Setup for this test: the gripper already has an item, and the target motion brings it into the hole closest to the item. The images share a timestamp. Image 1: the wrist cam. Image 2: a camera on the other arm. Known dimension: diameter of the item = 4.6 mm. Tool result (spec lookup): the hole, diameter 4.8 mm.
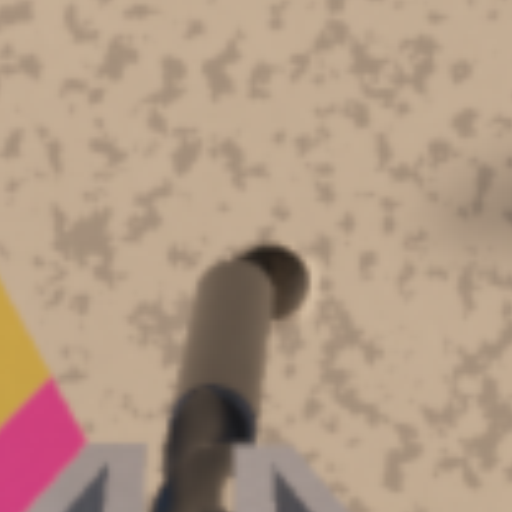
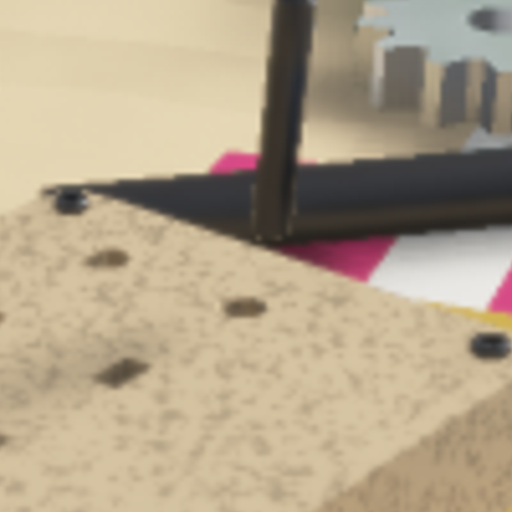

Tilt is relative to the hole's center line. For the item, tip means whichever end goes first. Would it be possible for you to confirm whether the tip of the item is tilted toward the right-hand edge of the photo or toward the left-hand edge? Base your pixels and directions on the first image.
It is tilted toward the right-hand edge.
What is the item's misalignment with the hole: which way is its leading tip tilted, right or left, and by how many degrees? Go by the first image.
Right, 2 degrees
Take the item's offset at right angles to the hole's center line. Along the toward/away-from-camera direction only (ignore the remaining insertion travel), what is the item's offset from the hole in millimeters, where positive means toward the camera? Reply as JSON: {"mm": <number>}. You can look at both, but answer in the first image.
{"mm": 2.1}
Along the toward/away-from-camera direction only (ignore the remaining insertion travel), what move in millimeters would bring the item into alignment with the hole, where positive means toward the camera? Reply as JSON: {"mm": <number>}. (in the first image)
{"mm": -2.1}
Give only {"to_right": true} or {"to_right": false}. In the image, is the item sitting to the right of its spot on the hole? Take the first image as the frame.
{"to_right": false}
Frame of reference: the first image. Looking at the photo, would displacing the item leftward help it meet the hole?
No
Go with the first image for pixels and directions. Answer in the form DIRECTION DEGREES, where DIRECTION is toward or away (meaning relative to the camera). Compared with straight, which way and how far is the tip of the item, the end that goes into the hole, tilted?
away 2
